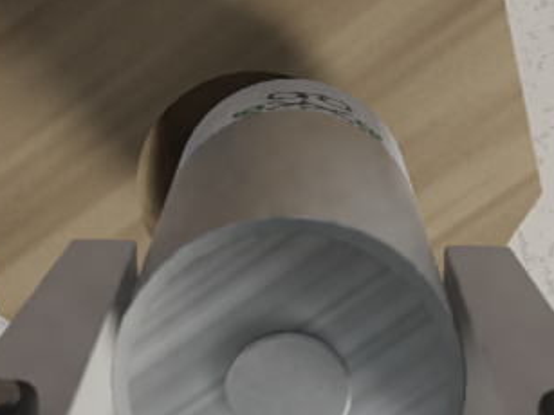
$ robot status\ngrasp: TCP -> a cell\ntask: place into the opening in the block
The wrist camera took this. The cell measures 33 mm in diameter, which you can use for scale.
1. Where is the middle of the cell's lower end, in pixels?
(291, 190)
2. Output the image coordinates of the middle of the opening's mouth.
(255, 188)
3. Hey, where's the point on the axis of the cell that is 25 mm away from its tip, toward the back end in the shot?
(290, 251)
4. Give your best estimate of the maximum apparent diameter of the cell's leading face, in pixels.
229 px
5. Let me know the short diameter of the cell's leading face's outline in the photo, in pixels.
218 px
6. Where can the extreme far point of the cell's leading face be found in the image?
(283, 297)
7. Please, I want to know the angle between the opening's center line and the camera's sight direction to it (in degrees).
17°
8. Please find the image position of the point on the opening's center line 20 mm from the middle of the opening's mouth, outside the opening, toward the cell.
(250, 232)
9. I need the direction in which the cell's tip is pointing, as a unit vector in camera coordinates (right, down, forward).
[0.00, -0.21, 0.98]
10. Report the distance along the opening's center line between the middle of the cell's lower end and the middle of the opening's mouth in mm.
7 mm
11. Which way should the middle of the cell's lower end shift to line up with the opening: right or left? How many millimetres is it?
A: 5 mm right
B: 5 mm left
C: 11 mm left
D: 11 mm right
B
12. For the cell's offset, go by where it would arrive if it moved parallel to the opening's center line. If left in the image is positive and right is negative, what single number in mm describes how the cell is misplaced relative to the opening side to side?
-5 mm
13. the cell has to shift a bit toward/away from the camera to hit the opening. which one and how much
away, 2 mm
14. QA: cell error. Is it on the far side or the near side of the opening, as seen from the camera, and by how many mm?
Near side, 2 mm
